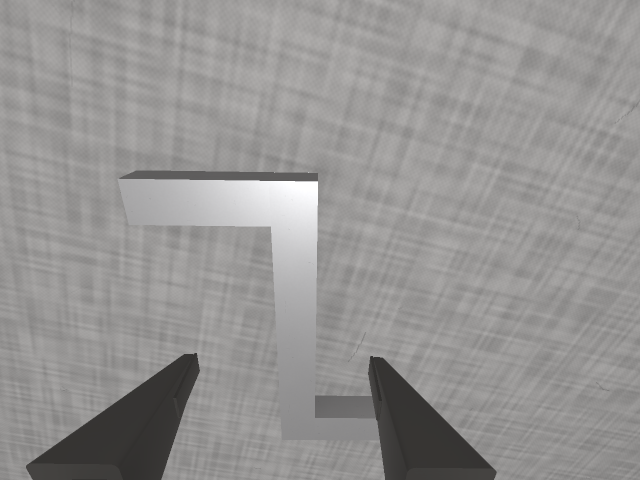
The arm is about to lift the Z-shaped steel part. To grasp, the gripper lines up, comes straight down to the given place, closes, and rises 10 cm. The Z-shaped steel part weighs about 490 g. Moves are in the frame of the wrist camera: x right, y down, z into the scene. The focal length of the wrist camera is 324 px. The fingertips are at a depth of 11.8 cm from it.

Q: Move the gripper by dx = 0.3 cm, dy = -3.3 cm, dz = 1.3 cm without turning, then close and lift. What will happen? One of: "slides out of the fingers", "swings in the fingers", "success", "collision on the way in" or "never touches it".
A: never touches it

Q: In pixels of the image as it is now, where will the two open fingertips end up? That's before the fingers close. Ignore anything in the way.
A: (216, 268) and (370, 272)
